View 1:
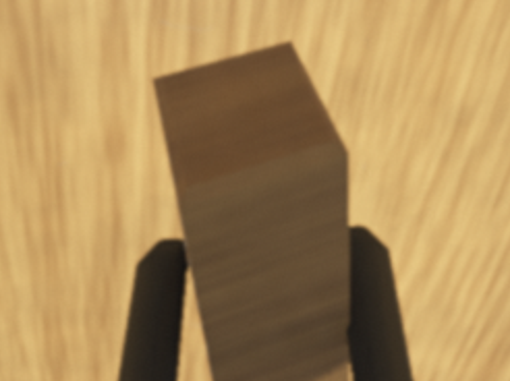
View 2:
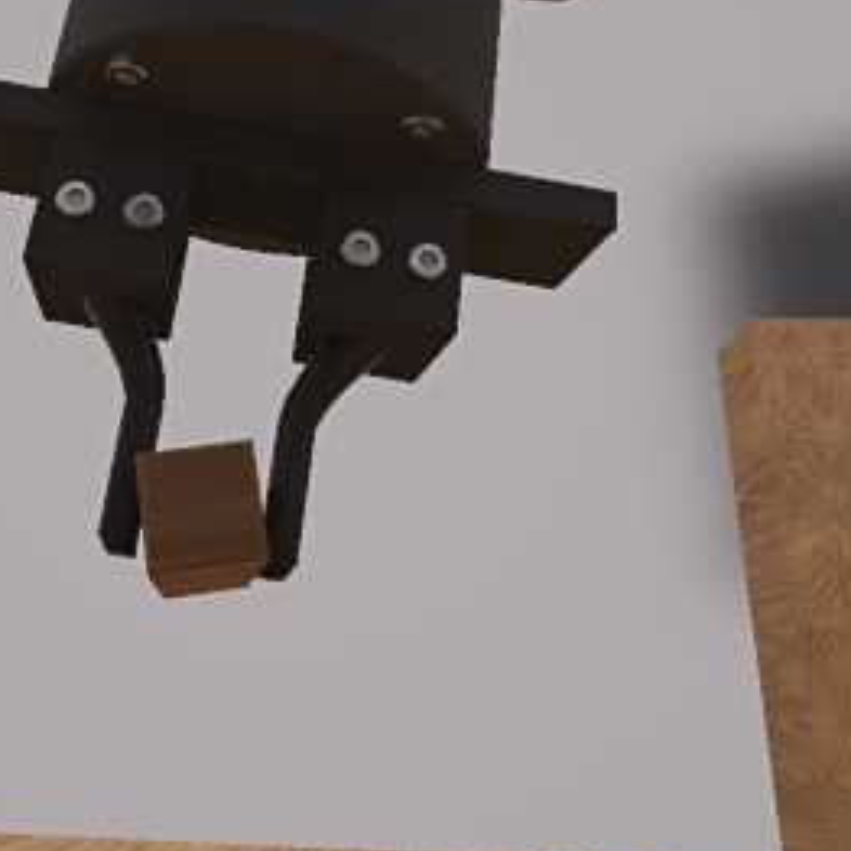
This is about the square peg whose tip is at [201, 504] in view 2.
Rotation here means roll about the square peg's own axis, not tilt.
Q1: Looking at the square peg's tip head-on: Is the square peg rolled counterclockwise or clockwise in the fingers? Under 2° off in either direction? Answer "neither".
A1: counterclockwise

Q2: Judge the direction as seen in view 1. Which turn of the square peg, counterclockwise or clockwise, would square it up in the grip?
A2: clockwise

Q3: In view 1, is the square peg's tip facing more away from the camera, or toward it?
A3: toward
